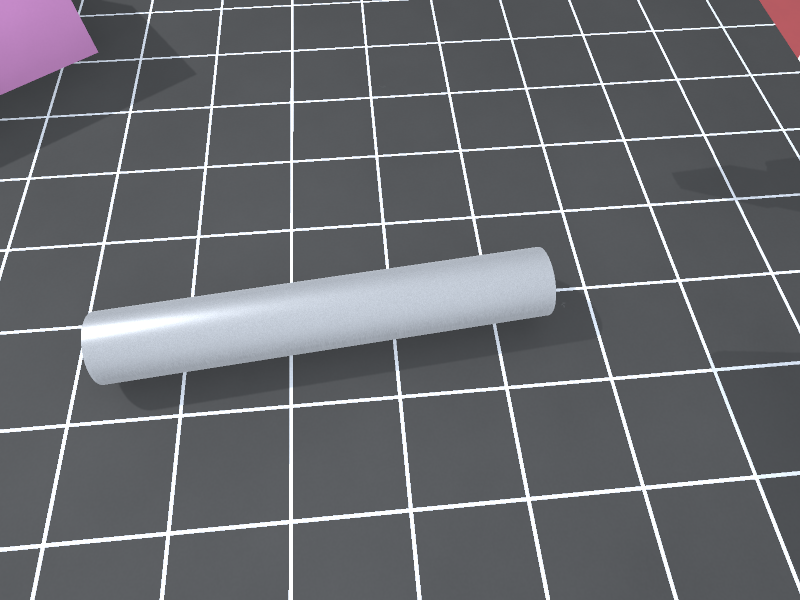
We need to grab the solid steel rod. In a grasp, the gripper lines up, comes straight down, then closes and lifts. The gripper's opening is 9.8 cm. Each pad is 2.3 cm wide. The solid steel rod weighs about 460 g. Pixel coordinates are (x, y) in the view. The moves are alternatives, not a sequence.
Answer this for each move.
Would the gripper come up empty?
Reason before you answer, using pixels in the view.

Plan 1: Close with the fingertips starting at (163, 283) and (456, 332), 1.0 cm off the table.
Way in: a finger hits the solid steel rod at (466, 282).
Answer: Yes

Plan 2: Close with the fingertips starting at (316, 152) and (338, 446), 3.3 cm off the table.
Way in: clear.
Between the pads: nothing. They close 1.0 cm short of it.
Answer: Yes
